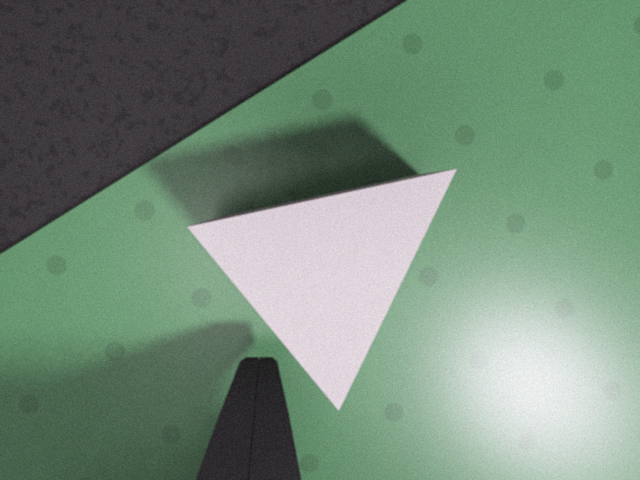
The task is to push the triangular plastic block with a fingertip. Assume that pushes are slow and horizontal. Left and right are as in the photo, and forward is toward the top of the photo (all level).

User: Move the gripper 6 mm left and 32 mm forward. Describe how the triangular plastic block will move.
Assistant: It slides, and turns clockwise by about 15° (seen from above).

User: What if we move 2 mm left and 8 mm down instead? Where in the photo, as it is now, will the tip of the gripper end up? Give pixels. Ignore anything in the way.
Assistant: (252, 352)
